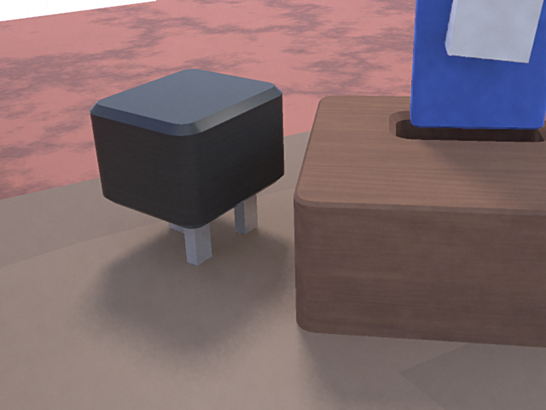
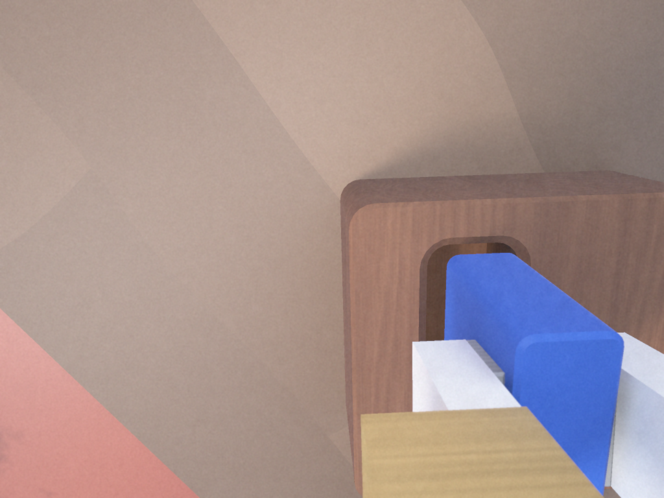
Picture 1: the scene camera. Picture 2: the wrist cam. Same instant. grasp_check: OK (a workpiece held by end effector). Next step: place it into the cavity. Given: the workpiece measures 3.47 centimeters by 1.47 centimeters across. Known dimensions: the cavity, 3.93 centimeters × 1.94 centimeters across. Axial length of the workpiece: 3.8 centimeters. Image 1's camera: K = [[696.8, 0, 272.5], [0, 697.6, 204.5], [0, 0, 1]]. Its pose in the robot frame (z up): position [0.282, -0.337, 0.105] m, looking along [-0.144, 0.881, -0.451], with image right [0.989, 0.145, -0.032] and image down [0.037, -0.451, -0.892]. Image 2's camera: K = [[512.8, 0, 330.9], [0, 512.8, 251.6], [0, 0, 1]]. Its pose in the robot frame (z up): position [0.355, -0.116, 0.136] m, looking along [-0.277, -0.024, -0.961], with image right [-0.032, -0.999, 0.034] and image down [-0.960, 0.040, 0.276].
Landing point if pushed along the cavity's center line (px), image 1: (473, 126)
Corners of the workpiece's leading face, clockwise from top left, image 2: (449, 257), (514, 255), (503, 398), (444, 400)
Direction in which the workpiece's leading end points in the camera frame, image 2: [-0.03, -0.28, 0.96]
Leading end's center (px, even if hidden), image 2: (478, 330)
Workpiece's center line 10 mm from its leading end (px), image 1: (477, 84)
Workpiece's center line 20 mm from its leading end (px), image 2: (513, 379)
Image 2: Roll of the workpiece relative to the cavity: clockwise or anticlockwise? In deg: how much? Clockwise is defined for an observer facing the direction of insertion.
0 degrees
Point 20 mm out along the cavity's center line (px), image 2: (505, 381)
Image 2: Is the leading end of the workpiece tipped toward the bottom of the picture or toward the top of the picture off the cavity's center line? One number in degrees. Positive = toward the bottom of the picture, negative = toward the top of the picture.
0
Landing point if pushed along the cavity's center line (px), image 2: (475, 327)
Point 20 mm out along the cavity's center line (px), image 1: (474, 54)
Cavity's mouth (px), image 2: (472, 333)
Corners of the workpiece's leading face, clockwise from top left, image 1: (412, 111), (532, 113), (541, 129), (413, 127)
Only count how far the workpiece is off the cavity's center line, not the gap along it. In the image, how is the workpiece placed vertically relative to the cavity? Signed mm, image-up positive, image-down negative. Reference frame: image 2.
+1.4 mm
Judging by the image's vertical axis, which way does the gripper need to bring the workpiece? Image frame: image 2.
Down
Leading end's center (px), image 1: (474, 120)
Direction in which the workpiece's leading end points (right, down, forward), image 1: [0.04, 0.89, 0.45]
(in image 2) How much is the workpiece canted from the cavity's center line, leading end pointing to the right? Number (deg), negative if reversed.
0
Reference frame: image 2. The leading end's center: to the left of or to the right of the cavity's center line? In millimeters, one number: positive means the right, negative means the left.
0.6
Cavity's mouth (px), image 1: (467, 125)
